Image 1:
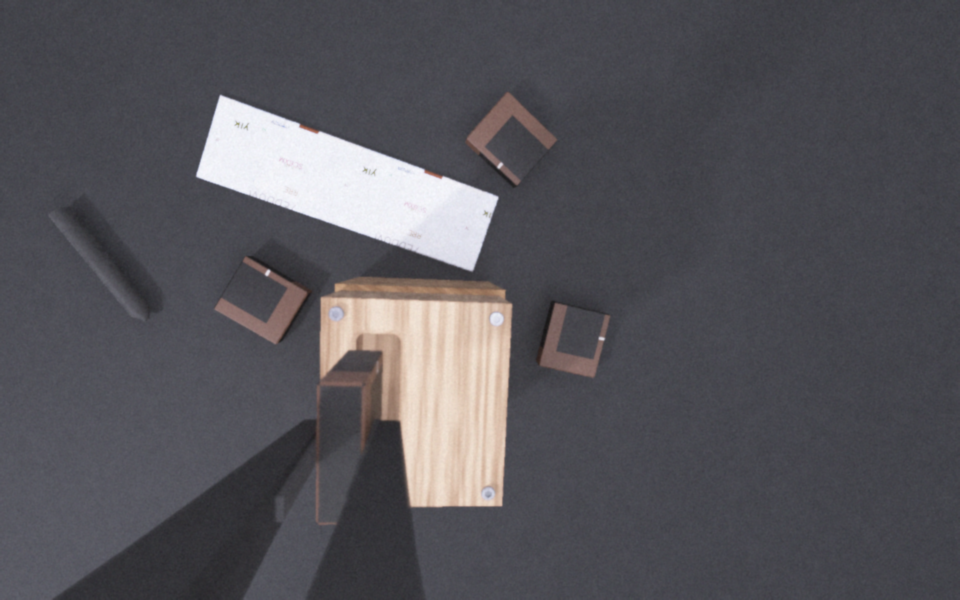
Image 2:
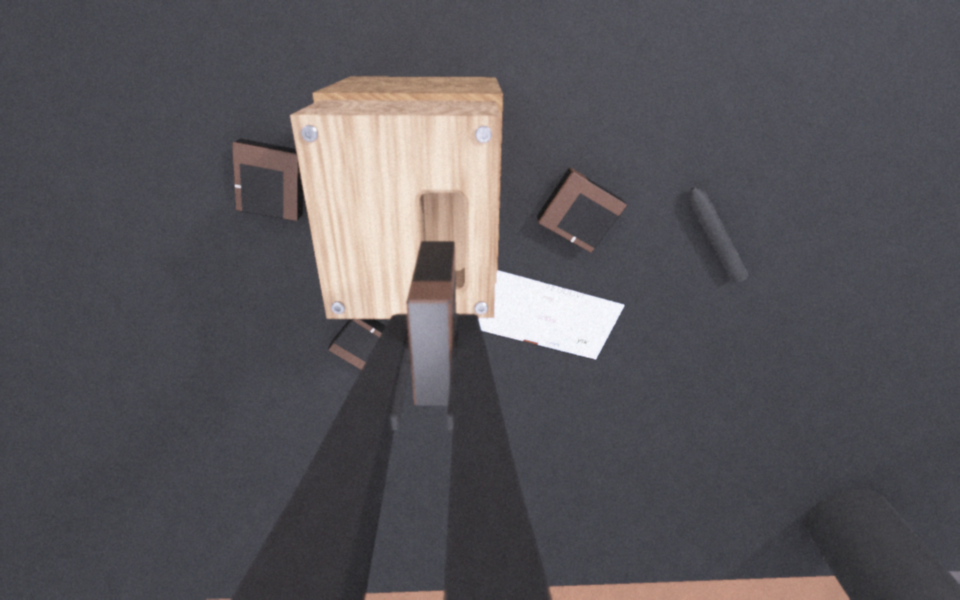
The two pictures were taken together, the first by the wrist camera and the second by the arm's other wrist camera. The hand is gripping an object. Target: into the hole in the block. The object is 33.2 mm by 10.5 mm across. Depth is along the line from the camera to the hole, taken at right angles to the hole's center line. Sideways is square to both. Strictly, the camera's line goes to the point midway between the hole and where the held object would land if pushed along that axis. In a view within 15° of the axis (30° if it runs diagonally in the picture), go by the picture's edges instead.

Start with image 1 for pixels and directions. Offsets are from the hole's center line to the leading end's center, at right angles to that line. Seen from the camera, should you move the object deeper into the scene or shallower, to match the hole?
Deeper
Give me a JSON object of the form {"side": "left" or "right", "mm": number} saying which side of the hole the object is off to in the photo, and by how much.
{"side": "left", "mm": 1.4}
